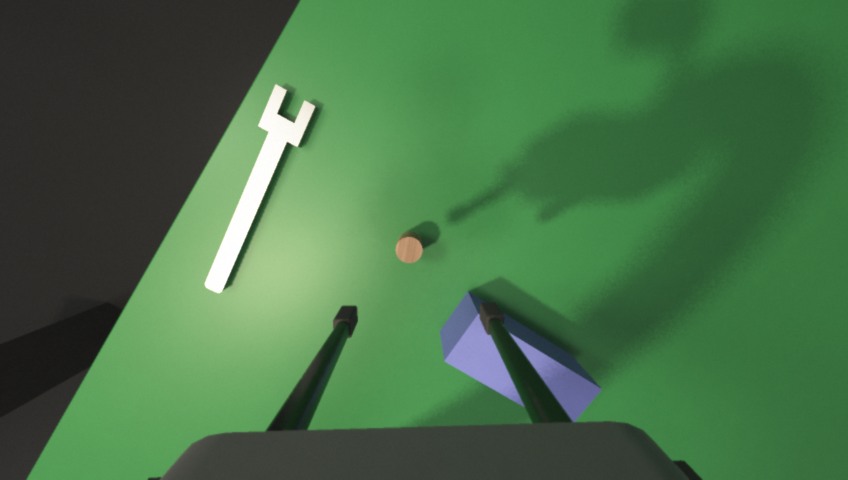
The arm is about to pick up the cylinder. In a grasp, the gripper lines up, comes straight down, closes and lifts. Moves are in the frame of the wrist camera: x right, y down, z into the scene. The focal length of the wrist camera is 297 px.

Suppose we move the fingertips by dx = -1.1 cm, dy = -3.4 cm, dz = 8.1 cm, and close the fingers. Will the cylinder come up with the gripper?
No

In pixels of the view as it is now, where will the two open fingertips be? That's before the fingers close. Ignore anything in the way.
(366, 251) and (450, 250)
